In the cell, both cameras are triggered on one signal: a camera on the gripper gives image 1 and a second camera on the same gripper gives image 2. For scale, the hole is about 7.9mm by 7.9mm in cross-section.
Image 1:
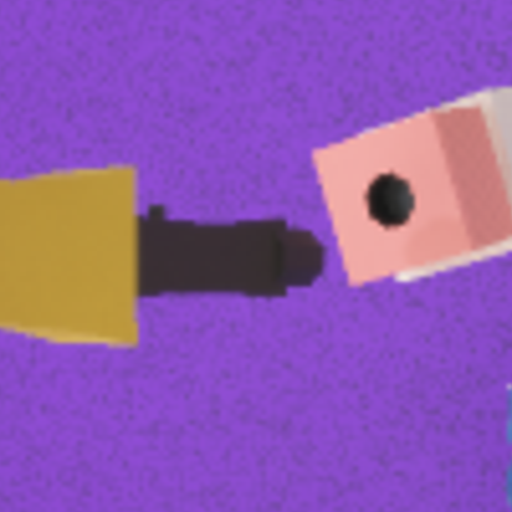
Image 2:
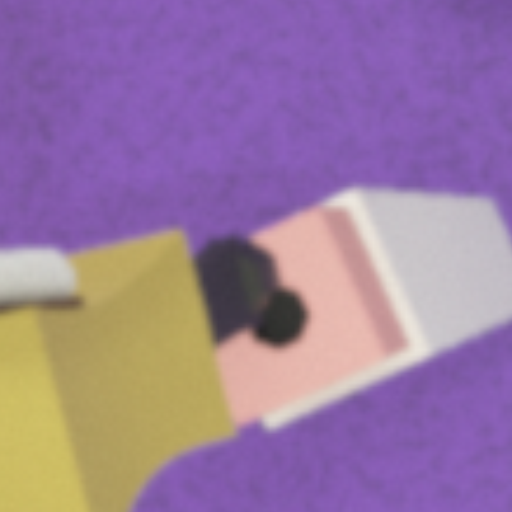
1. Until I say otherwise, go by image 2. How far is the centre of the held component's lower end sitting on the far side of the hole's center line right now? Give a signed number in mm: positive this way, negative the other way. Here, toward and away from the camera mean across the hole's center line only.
-2.8
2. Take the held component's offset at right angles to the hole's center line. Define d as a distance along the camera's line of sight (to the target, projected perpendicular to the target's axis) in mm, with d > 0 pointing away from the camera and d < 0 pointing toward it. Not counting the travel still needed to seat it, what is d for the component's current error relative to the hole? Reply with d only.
-2.8
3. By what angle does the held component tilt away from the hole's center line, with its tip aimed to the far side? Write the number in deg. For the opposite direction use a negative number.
2.3
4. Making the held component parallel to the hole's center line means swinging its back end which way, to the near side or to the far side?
Far side
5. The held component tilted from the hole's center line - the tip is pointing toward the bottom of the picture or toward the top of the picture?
Up
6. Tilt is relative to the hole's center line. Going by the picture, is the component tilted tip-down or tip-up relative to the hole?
tip-up
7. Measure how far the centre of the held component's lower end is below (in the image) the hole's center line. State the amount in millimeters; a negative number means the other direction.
-5.6
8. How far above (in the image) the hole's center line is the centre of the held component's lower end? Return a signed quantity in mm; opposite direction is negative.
5.6
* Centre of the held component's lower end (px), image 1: [301, 258]
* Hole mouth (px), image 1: [389, 200]
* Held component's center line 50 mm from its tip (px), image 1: [30, 254]
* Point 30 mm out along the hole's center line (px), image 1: [276, 225]
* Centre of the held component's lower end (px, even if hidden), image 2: [246, 274]
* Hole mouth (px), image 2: [277, 316]
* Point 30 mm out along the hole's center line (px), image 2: [202, 333]
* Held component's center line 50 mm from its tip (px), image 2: [112, 372]
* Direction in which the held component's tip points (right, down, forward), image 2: [0.02, -0.11, 0.99]
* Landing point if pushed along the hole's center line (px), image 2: [292, 268]
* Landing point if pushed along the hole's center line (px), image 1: [374, 238]
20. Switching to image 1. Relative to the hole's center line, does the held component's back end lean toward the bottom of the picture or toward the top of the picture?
Up
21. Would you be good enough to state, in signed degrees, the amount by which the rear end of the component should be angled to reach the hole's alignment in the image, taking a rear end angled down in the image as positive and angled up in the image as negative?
+8.3°
